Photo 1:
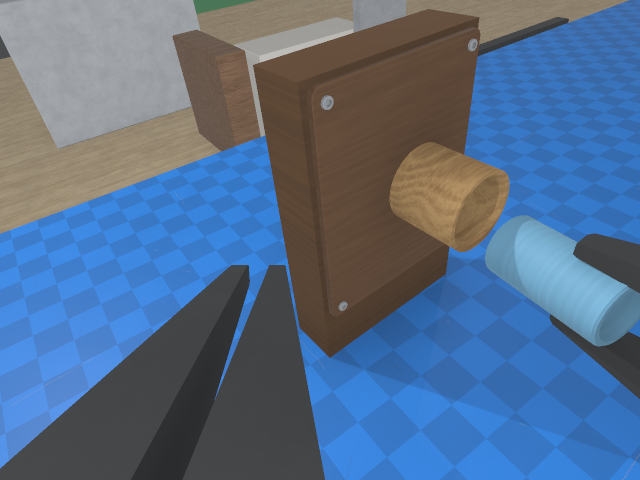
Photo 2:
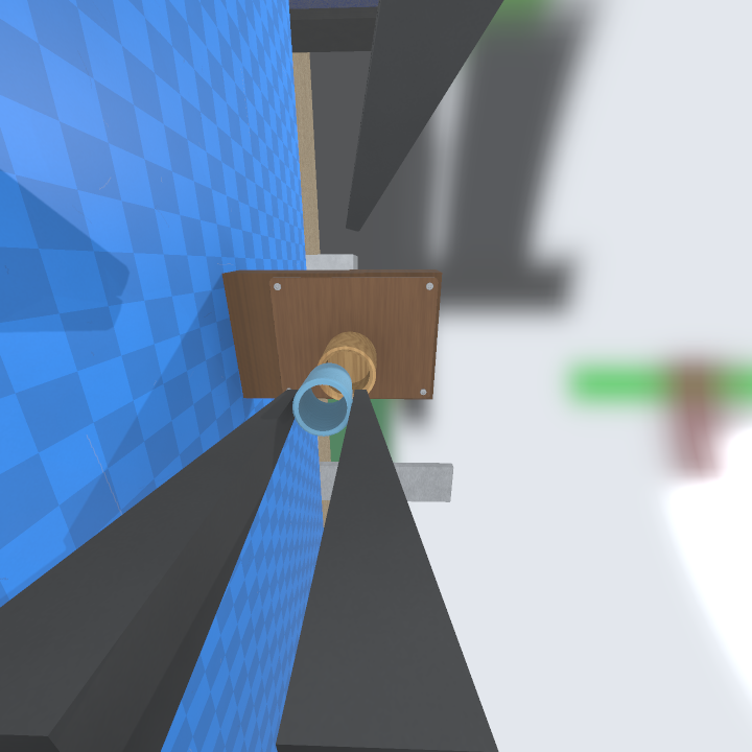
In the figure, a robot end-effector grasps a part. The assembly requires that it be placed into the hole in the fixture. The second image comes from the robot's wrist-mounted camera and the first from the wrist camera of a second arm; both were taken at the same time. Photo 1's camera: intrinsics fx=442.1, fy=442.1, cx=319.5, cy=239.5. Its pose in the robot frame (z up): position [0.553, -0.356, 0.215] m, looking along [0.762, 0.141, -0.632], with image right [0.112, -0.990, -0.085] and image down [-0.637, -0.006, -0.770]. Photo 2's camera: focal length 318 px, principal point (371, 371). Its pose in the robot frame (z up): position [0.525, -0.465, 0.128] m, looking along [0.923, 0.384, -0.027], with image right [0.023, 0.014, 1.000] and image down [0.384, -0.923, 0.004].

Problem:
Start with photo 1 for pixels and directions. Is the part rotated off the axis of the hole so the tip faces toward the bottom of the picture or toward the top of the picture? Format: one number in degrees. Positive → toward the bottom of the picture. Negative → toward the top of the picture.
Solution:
-4

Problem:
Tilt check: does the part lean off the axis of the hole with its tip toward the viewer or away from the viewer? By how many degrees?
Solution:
13° away

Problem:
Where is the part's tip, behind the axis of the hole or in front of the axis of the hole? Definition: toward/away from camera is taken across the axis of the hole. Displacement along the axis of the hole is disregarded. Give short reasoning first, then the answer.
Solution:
Photo 1: tip at (510, 244), hole at (481, 212)
Photo 2: tip at (329, 385), hole at (346, 374)
Let g be the gap along the axis, d the offset away from photo 1's camera, and s the offset downward in photo 1
s ≈ 5.9 mm
In photo 1 it looks 15.4 mm out along the axis: 0.91 g + 0.42 d - 0.01 s = 15.4
In photo 2 it looks 7.9 mm out along the axis: 0.4 g + 0.83 d - 0.39 s = 7.9
Solving: g = 14.6 mm, d = 5.3 mm
Answer: behind
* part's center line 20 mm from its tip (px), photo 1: (554, 271)
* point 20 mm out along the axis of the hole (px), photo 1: (527, 235)
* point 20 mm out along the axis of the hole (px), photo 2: (342, 389)
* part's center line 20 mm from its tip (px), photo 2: (326, 393)
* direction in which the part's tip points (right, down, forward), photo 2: [-0.07, -0.17, 0.98]
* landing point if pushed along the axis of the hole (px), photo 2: (332, 375)
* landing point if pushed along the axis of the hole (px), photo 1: (478, 228)

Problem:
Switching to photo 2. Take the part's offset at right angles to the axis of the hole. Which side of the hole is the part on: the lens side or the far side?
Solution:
the far side

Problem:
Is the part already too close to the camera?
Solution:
No
